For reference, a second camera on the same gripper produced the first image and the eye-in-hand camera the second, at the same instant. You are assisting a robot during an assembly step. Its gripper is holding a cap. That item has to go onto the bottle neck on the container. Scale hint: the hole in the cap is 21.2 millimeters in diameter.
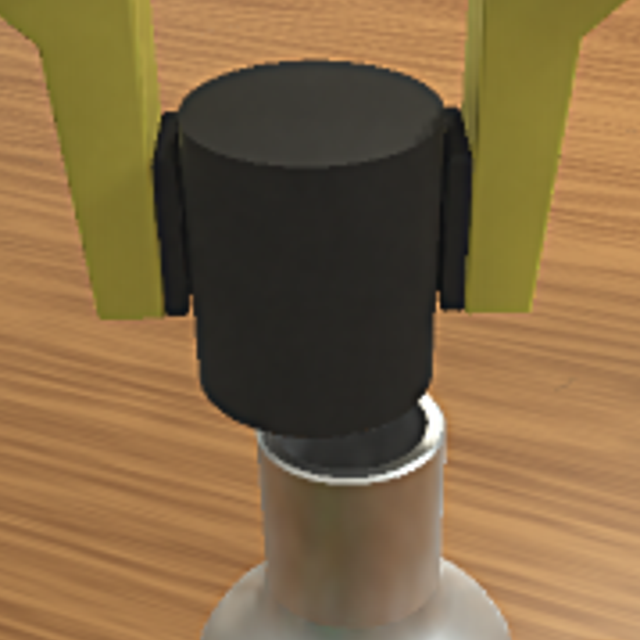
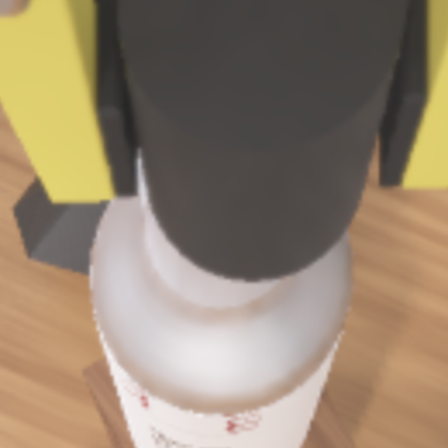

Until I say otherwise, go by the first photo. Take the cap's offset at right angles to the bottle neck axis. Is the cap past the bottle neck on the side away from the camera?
Yes
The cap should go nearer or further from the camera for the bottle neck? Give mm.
Nearer, 3.7 mm.
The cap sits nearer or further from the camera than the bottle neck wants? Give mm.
Further, 3.7 mm.
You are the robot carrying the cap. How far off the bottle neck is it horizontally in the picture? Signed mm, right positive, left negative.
-3.4 mm
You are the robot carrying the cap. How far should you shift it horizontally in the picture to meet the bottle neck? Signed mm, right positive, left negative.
+3.4 mm
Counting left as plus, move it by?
-3.4 mm
